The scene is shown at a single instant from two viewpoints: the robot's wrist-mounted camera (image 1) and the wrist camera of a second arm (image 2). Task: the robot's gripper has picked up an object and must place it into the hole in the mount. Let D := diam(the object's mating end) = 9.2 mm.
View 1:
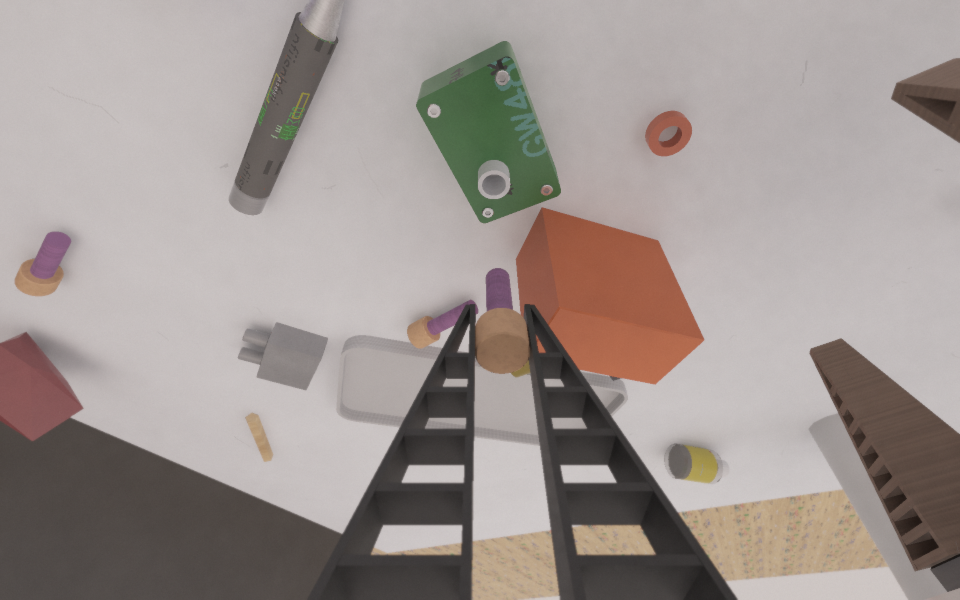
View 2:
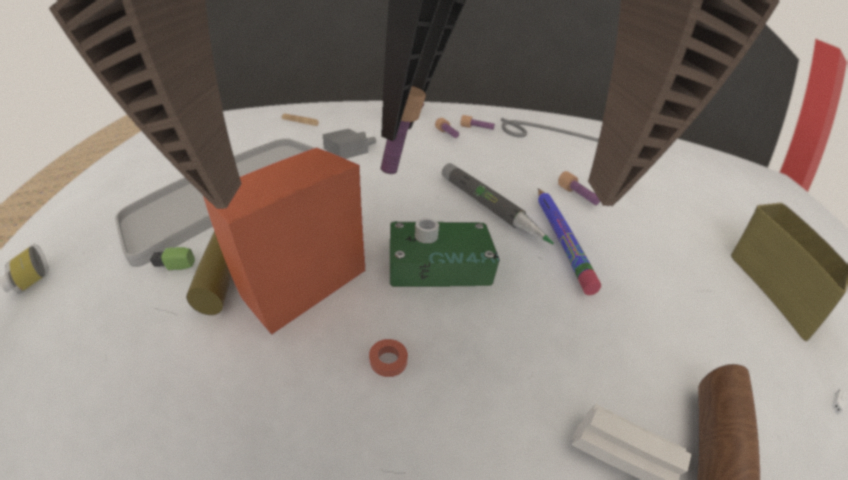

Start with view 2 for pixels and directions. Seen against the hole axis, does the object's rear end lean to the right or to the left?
right

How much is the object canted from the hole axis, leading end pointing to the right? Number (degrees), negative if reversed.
-11

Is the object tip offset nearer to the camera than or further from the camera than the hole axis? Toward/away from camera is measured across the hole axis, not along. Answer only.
further

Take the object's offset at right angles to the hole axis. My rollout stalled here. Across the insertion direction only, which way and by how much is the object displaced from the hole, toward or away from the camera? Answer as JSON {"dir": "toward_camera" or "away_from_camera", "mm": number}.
{"dir": "away_from_camera", "mm": 7.3}

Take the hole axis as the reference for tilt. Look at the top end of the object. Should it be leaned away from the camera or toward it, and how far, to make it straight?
Away from the camera, 5 degrees

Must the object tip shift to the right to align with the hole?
yes

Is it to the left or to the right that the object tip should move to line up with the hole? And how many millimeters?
right, 21.7 mm
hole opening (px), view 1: (494, 185)
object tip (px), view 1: (497, 278)
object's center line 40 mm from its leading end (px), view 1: (502, 345)
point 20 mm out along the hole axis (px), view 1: (495, 214)
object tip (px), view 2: (388, 169)
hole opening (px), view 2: (427, 224)
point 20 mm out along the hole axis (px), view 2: (429, 192)
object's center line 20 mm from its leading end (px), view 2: (396, 135)
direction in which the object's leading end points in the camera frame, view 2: [-0.24, 0.73, 0.64]
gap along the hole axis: 28.7 mm
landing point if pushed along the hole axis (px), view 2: (388, 215)
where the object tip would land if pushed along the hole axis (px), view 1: (495, 232)
